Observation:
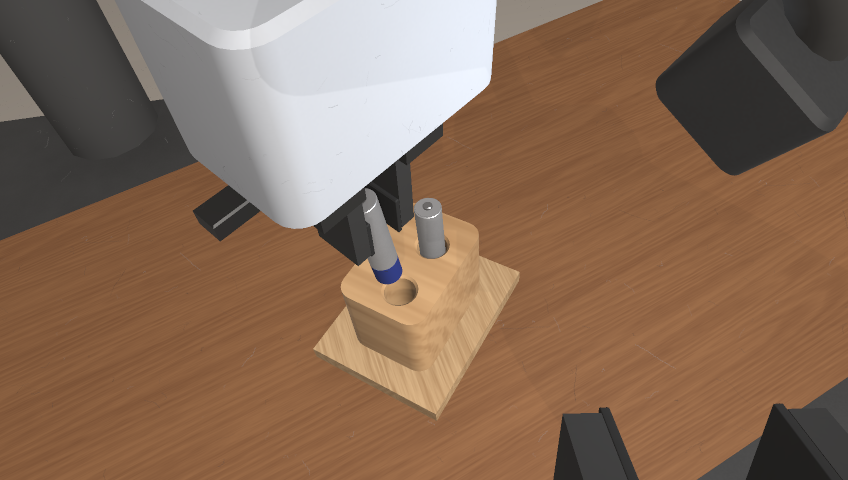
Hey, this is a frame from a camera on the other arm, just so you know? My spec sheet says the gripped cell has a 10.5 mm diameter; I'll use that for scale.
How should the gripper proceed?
Swing the gripped cell's back end 5° right and 4° away from the camera, pivoting on its tip. Move the gripped cell 2.7 mm right and 2.7 mm toward the camera. Then slide it straight in.
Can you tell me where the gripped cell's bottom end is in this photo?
(388, 272)
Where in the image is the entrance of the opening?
(399, 290)
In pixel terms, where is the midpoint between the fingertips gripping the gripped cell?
(367, 229)
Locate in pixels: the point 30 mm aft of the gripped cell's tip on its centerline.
(370, 226)
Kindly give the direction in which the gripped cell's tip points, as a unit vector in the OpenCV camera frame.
[0.15, 0.56, 0.81]
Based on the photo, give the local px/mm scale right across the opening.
2.6
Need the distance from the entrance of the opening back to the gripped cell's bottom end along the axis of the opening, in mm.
8.6 mm
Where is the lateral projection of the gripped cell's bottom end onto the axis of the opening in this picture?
(397, 276)
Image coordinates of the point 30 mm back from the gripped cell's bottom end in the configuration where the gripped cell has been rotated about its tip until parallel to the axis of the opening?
(377, 220)
